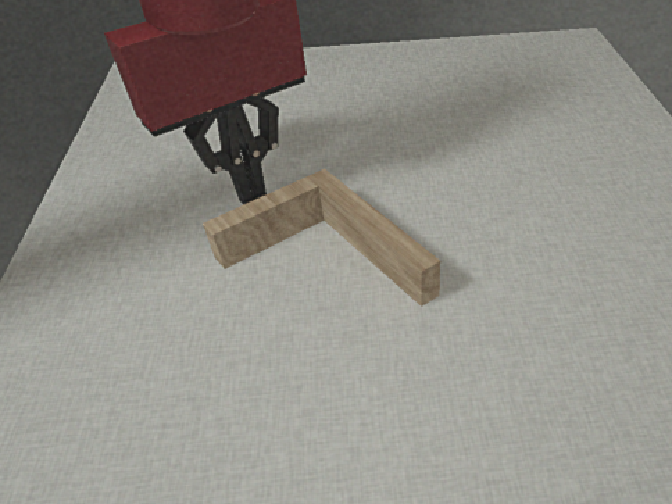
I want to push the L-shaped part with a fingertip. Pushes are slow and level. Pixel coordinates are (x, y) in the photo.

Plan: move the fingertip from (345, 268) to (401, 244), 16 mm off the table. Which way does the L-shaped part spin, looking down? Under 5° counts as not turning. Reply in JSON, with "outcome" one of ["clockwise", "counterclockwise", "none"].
{"outcome": "counterclockwise"}
